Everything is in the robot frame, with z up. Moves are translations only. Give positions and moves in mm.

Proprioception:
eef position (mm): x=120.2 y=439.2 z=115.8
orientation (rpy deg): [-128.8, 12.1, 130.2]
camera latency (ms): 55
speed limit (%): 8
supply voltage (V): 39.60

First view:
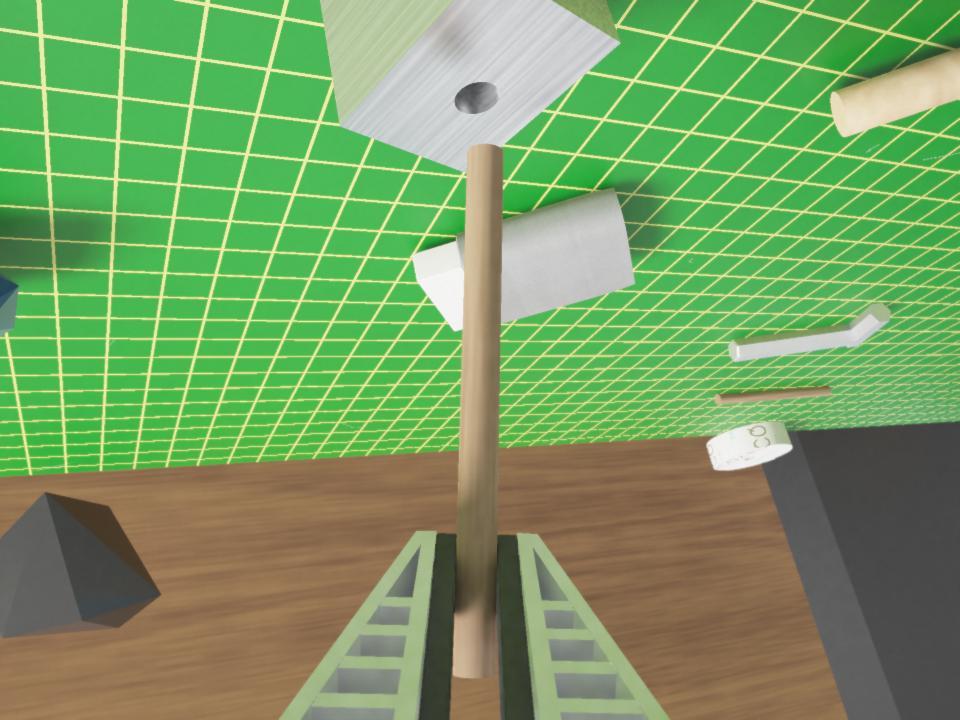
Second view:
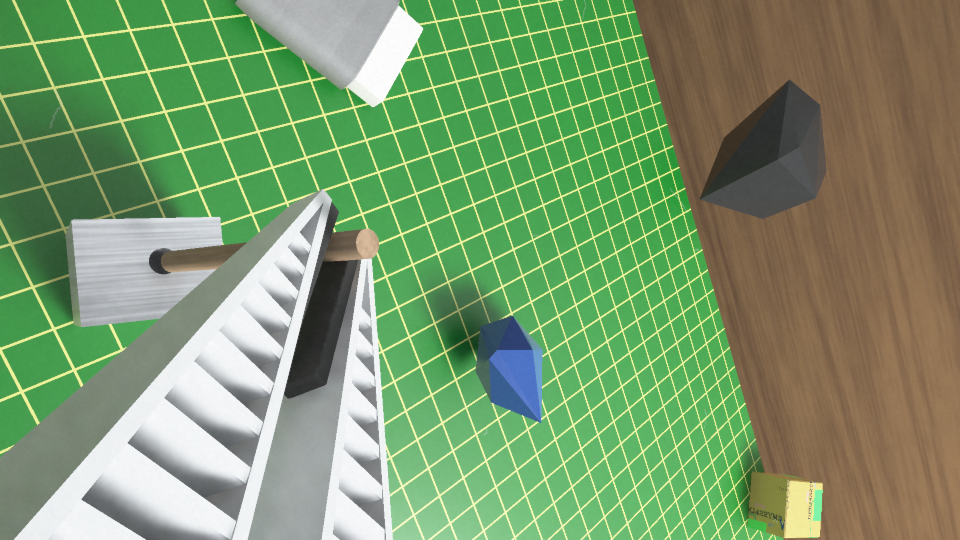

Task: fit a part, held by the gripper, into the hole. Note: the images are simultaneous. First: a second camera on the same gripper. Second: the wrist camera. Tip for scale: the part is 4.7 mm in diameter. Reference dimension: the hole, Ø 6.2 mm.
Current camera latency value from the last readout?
55 ms
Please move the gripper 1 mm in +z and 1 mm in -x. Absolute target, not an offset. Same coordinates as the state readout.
x=119.2 y=439.2 z=116.8
